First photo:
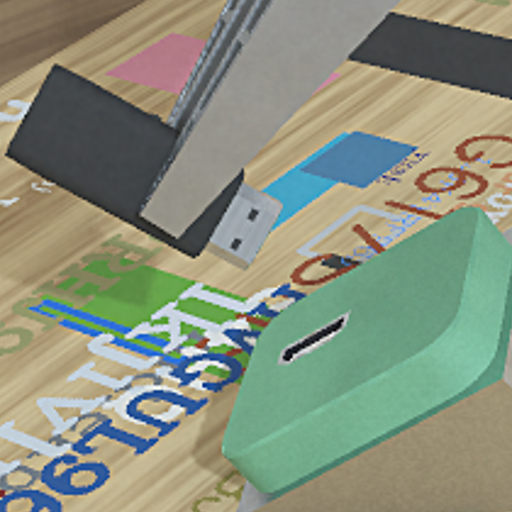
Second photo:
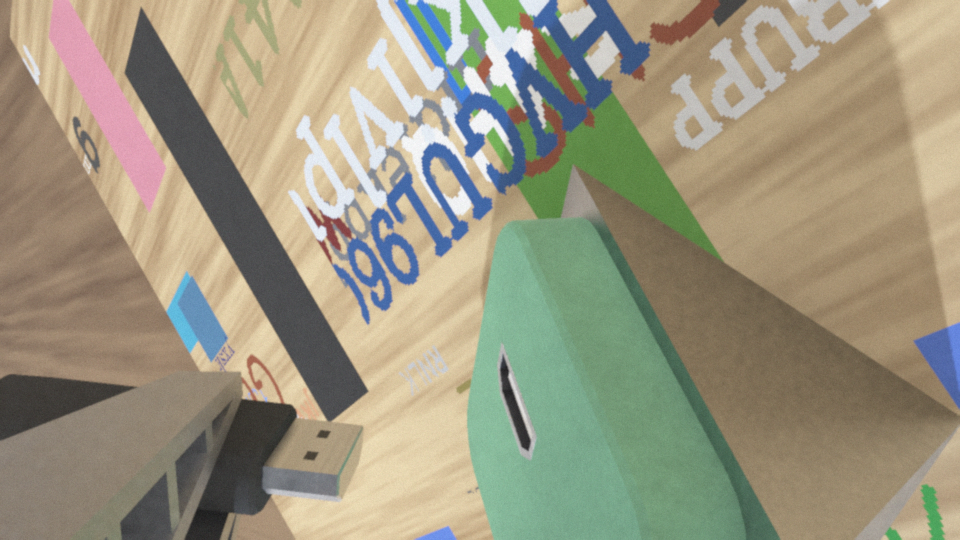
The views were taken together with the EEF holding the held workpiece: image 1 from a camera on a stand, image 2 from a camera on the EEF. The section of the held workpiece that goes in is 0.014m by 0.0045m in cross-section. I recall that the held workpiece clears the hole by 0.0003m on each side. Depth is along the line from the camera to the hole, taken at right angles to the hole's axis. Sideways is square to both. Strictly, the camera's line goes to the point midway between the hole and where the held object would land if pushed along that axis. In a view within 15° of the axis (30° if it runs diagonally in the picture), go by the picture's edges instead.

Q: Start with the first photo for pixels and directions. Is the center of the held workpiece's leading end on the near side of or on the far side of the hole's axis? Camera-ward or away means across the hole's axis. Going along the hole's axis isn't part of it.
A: near side

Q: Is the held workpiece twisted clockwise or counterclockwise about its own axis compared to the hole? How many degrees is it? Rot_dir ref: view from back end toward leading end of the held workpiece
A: counterclockwise, 26.0°

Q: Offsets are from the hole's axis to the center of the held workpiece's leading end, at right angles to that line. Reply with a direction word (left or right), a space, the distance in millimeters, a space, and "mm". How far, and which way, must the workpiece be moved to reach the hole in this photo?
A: left 6.0 mm

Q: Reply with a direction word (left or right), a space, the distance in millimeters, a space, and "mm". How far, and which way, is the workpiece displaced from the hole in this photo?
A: right 6.0 mm

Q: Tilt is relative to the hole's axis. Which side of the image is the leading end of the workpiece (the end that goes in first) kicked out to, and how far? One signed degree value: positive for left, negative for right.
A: -19.6°

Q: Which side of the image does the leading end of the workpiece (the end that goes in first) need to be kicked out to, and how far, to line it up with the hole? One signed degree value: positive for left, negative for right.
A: 19.6°
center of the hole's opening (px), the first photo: (312, 341)
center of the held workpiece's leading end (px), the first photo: (263, 238)
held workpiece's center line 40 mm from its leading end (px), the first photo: (63, 127)
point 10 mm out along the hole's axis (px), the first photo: (278, 303)
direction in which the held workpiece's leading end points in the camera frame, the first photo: [0.82, 0.44, 0.38]
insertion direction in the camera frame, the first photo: [0.57, 0.67, 0.48]
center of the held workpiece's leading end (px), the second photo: (351, 466)
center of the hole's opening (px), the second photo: (514, 405)
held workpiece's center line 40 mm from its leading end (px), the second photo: (29, 428)
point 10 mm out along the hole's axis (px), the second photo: (440, 412)
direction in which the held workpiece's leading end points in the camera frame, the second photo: [0.99, 0.10, -0.05]
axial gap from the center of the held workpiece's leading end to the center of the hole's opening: 22.4 mm
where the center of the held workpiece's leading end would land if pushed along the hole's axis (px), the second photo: (529, 445)
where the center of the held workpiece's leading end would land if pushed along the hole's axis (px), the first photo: (340, 325)

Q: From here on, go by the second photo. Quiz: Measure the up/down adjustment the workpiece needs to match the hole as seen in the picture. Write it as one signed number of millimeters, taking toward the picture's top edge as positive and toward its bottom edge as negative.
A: +5.3 mm

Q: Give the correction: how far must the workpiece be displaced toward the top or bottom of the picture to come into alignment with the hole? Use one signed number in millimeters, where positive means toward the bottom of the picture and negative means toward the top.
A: -5.3 mm
